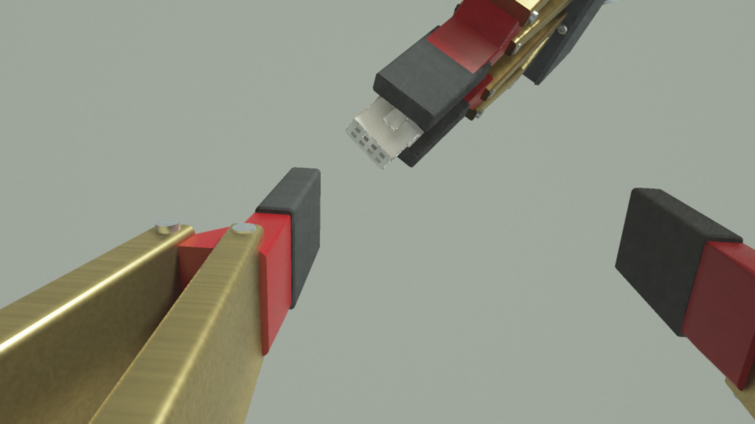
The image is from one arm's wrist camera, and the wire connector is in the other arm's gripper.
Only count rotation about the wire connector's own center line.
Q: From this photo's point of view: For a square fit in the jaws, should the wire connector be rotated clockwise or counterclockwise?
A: counterclockwise
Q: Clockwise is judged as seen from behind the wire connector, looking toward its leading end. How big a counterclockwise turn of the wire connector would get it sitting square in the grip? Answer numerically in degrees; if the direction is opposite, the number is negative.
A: -14
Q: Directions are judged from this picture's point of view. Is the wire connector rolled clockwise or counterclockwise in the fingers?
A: clockwise
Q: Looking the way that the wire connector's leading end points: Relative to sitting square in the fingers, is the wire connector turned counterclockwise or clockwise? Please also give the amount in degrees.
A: 14 degrees counterclockwise
